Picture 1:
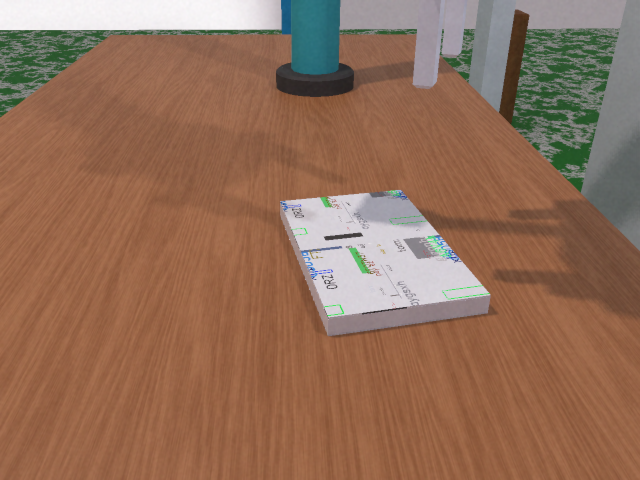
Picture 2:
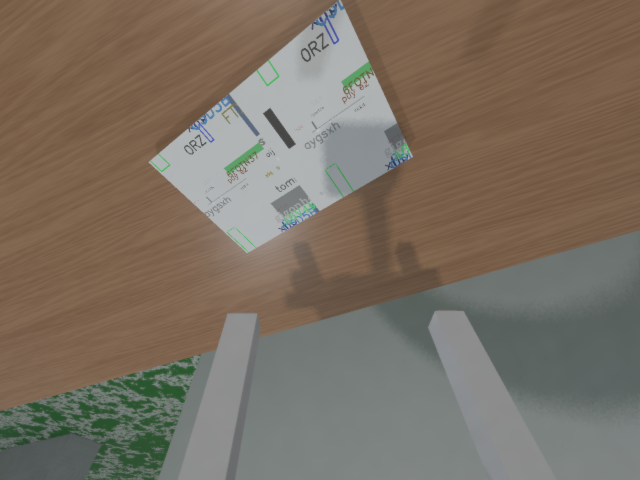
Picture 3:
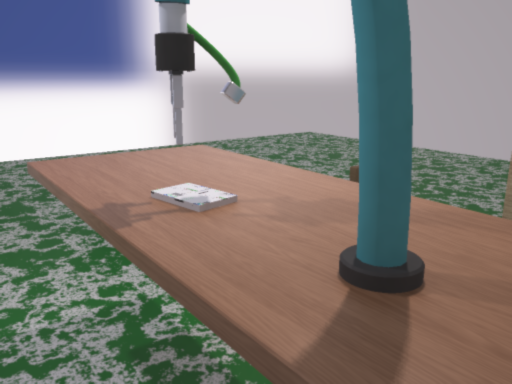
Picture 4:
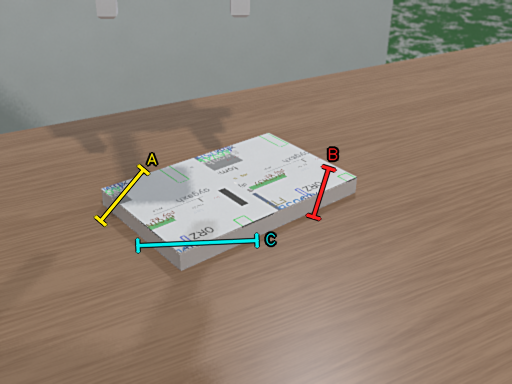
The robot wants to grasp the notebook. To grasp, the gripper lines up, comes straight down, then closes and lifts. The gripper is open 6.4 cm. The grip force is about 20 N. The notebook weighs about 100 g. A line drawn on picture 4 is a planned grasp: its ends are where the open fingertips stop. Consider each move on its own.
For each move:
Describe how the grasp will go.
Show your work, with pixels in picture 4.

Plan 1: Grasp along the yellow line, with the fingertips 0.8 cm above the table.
Open fingertips: [100, 220] and [143, 169]
Way in: clear.
The fingers overlap it by 0.4 cm from their tips.
They meet a corner or a slope.
That's too steep for friction to hold.
Answer: It slips out as the fingers close.

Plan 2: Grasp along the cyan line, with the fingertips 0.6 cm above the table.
Open fingertips: [137, 245] and [256, 240]
Way in: clear.
The fingers overlap it by 0.5 cm from their tips.
They meet a corner or a slope.
That's too steep for friction to hold.
Answer: It slips out as the fingers close.
